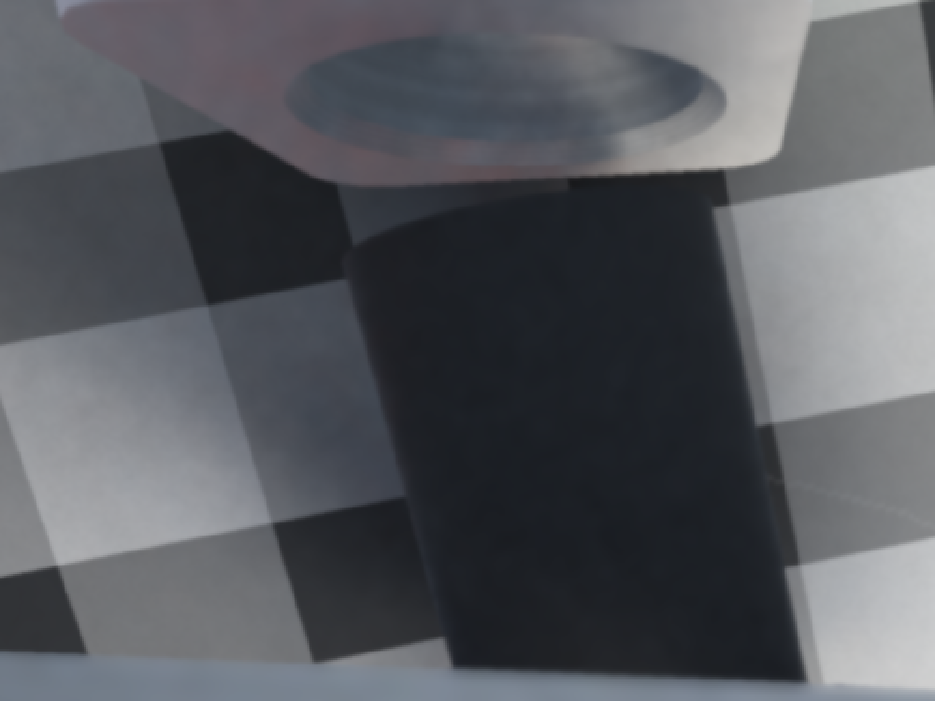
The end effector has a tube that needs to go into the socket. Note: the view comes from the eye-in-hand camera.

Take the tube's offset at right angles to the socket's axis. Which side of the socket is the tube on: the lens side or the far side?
the far side
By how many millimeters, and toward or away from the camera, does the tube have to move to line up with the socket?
1.0 mm toward the camera.
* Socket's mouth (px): (517, 113)
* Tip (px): (534, 238)
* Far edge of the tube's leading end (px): (538, 269)
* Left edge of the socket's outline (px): (315, 113)
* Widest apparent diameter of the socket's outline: 394 px
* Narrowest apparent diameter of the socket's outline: 118 px
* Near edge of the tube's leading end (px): (529, 194)
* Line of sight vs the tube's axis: 79.2°
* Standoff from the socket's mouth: 1.11 cm
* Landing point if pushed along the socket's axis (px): (521, 116)
